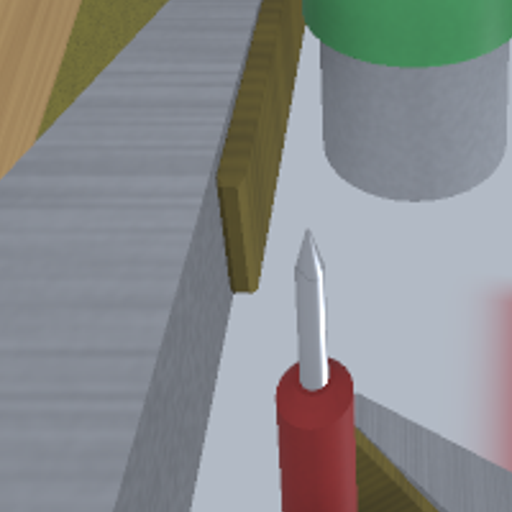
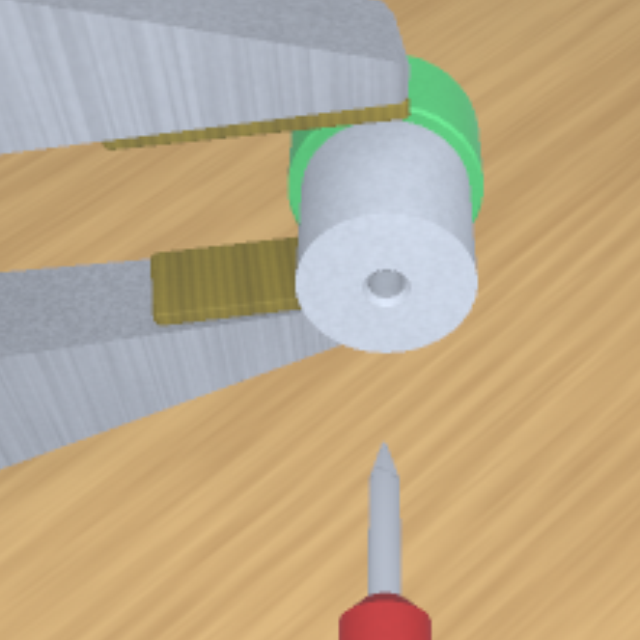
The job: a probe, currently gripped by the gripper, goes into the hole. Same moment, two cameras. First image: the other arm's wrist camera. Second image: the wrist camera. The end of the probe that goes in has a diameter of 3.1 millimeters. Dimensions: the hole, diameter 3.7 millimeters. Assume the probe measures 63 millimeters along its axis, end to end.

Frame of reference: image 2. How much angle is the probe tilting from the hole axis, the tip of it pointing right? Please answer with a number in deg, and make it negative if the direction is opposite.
0.1
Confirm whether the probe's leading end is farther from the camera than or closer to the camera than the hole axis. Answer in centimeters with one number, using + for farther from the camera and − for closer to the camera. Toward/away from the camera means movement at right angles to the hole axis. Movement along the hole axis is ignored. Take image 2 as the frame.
1.1
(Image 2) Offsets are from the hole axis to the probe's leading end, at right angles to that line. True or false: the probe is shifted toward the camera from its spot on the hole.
False
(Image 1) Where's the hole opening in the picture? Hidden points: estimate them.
(414, 135)
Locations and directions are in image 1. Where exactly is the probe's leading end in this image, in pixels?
(307, 230)
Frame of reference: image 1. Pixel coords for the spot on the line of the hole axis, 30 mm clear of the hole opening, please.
(415, 373)
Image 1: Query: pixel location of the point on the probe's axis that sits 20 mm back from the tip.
(314, 383)
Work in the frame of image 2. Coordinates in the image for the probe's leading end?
(384, 443)
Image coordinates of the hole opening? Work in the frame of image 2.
(386, 288)
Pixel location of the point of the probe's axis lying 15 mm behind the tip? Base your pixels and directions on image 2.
(384, 567)
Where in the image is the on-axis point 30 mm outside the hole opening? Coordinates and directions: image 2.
(388, 540)
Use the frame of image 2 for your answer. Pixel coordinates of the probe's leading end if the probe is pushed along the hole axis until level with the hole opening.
(383, 365)
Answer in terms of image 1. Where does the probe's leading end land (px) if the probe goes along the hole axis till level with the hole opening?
(304, 138)
